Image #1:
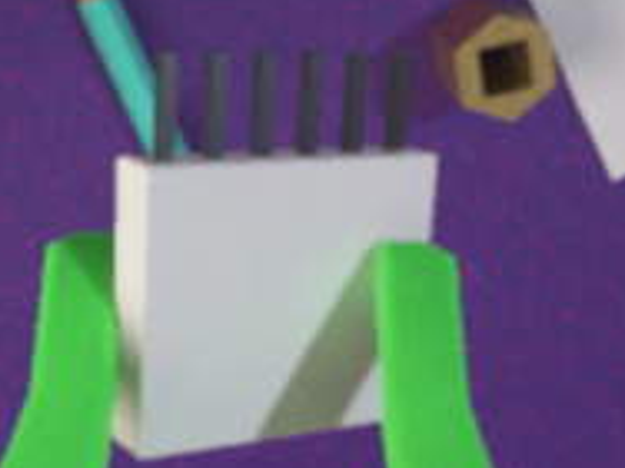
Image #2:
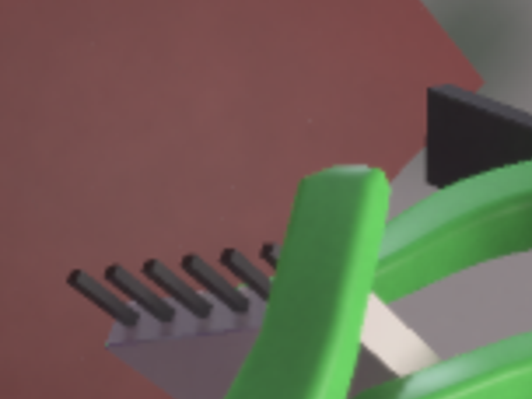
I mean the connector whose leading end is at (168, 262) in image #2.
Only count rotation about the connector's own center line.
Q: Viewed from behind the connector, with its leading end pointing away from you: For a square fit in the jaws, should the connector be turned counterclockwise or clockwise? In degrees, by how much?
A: 29° counterclockwise
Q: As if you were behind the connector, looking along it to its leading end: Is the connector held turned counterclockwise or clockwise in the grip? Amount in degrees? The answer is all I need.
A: 29° clockwise
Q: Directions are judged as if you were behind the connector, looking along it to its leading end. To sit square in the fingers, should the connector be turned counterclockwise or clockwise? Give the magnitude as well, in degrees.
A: 29° counterclockwise
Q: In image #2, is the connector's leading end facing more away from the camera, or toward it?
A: Toward
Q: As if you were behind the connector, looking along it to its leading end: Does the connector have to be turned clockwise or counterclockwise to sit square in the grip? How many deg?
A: 29° counterclockwise
